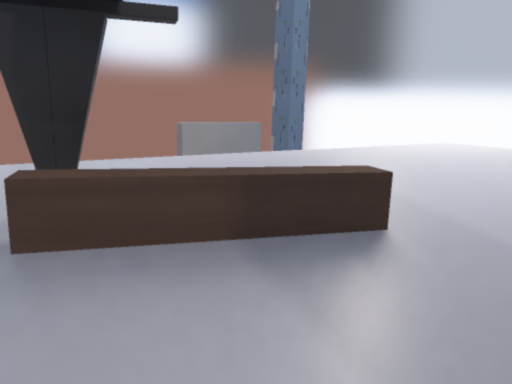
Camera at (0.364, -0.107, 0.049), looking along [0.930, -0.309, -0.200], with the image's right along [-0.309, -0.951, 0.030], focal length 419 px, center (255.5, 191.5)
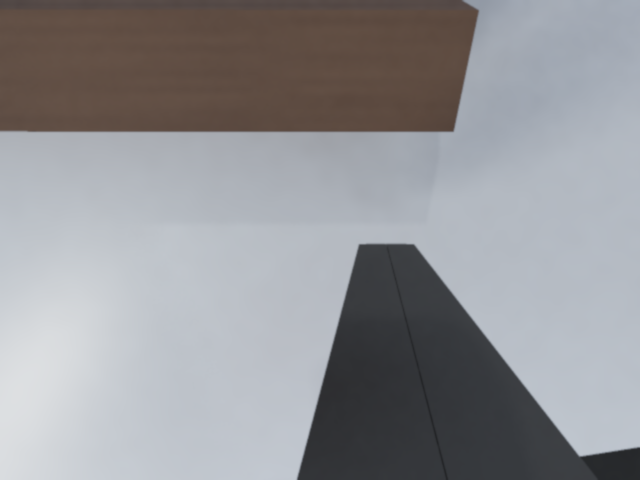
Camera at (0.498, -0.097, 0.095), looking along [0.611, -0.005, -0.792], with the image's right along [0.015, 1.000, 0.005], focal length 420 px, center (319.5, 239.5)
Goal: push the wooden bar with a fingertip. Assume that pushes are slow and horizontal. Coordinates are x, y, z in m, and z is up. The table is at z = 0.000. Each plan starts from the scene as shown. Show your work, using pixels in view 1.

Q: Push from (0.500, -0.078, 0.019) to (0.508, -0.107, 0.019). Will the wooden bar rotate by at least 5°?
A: Center of mass: (219, 202)
Path: (14, 204) to (120, 194)
The line of the push goes through the center of mass.
That leaves almost no lever to turn it.
Answer: No.

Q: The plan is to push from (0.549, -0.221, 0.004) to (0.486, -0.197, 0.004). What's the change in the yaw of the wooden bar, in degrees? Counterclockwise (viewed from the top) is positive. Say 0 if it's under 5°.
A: Center of mass: (219, 202)
Path: (352, 198) to (383, 238)
Looking along the push, its line passes 0.061 m left of the center of mass.
Pushing on the left turns it clockwise.
Answer: -30

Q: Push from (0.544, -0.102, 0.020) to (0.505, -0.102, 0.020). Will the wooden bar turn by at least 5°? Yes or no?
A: Center of mass: (219, 202)
Path: (106, 173) to (101, 193)
Looking along the push, its line passes 0.042 m right of the center of mass.
Pushing on the right turns it counterclockwise.
Answer: Yes

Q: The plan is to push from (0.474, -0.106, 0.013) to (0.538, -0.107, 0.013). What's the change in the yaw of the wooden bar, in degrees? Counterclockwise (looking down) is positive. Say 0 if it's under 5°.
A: Center of mass: (219, 202)
Path: (115, 244) to (119, 194)
Looking along the push, its line passes 0.037 m left of the center of mass.
Pushing on the left turns it clockwise.
Answer: -25

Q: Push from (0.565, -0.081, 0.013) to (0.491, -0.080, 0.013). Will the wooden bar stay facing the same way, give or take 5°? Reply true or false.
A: Center of mass: (219, 202)
Path: (58, 183) to (18, 231)
Looking along the push, its line passes 0.063 m right of the center of mass.
Pushing on the right turns it counterclockwise.
Answer: false
